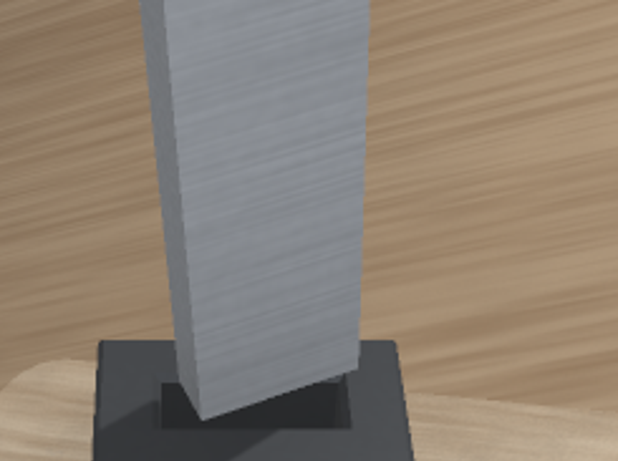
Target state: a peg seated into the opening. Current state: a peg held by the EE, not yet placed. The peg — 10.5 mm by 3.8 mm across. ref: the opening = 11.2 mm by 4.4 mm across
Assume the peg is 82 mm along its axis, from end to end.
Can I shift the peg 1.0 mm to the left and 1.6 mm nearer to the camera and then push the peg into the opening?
Not yet. Tilt the peg's tail end 3° to the right and 6° further from the camera, pivoting on its tip. Roll it 21° clockwise, as seen from its tail end. Then make that move, and push it straight in.
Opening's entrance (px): (250, 400)
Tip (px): (268, 374)
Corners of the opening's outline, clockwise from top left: (160, 377), (338, 377), (343, 424), (160, 424)
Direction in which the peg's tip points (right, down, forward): [0.04, 0.59, 0.81]
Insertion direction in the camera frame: [-0.02, 0.67, 0.74]
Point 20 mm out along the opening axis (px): (261, 107)
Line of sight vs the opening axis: 49°
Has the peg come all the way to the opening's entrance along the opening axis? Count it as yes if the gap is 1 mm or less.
Yes
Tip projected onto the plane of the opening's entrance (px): (268, 384)
